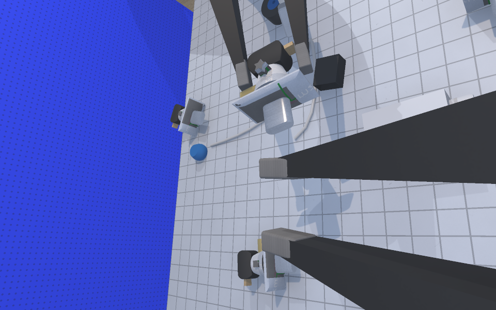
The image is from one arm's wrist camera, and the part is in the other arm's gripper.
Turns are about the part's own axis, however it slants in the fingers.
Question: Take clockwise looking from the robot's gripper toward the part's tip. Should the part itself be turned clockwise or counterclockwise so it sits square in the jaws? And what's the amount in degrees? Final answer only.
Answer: 14.2 degrees counterclockwise
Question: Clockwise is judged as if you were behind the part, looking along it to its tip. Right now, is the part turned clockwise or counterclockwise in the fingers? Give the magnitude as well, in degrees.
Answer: 14.2 degrees clockwise
